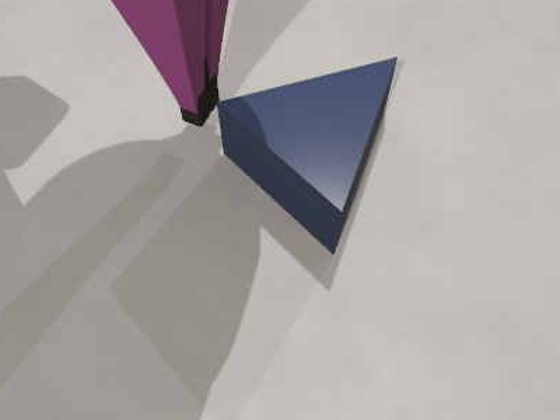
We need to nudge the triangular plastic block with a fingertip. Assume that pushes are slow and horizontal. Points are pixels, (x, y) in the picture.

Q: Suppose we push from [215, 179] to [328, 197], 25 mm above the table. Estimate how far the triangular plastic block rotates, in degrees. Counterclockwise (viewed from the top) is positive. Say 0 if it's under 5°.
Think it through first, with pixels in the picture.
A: In the picture, it goes mostly right.
The center of mass is at [317, 144]. Projected to the push's height, it's at [318, 129].
The push's line passes below the center of mass.
Pushing right, below the center of mass, turns it counterclockwise.
Answer: 23
